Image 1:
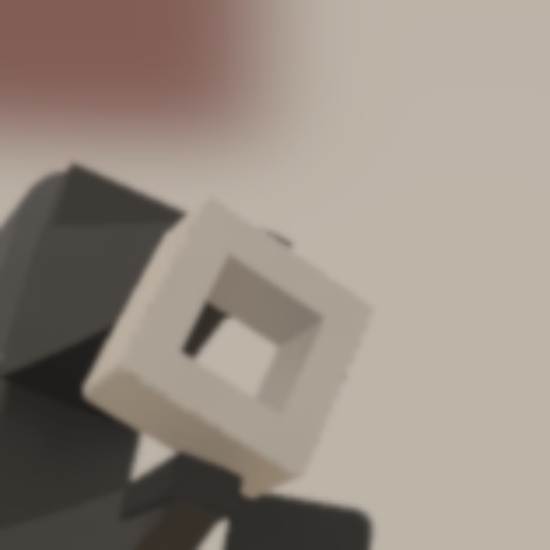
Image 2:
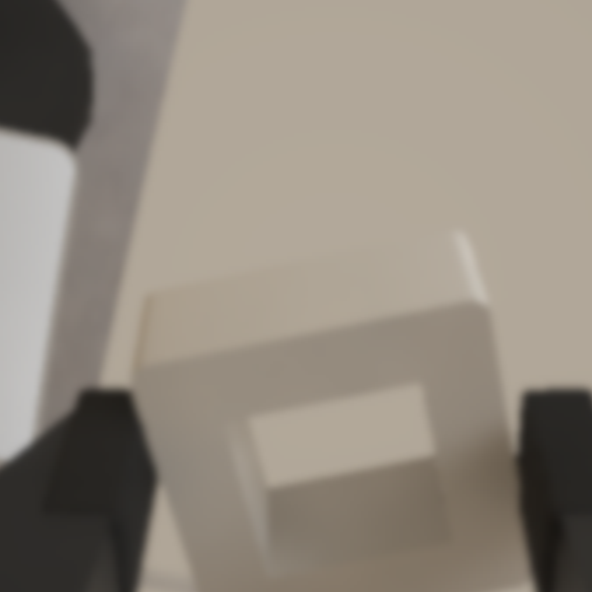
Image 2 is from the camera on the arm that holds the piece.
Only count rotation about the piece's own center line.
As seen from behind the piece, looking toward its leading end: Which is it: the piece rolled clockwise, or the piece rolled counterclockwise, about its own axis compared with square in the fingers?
counterclockwise

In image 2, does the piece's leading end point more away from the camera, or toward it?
away

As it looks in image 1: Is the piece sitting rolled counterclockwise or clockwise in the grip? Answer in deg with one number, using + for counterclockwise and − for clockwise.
-12
